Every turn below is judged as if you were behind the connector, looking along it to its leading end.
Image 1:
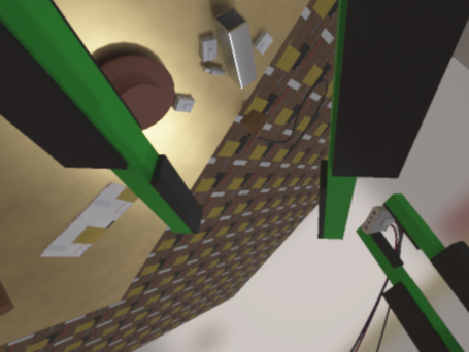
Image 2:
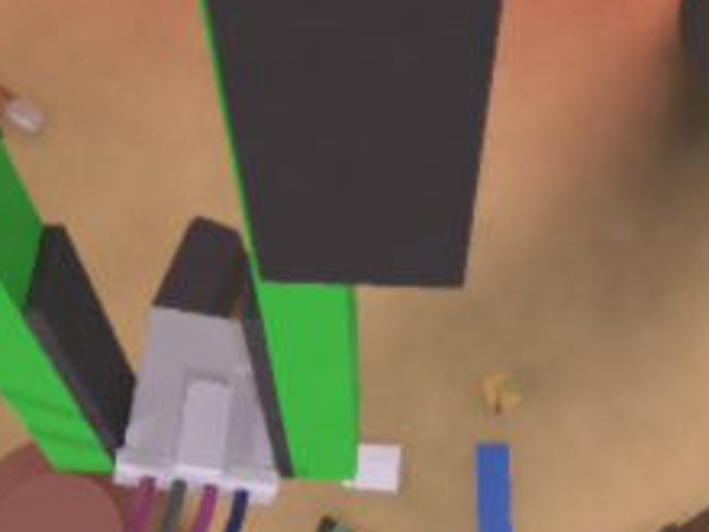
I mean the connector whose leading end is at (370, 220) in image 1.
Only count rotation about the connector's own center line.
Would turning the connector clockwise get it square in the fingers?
No
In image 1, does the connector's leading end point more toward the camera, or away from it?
Toward
